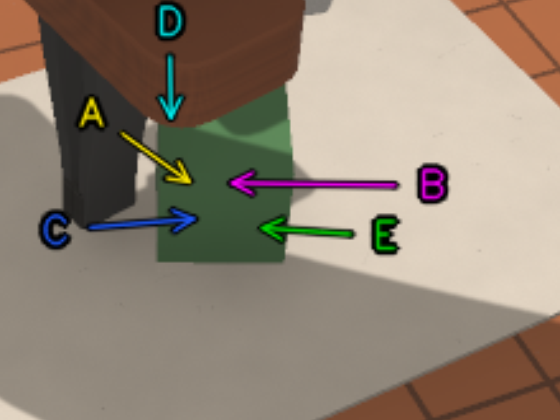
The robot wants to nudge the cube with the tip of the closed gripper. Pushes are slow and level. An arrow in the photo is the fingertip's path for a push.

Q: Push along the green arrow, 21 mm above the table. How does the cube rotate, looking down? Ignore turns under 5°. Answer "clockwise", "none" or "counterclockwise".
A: clockwise
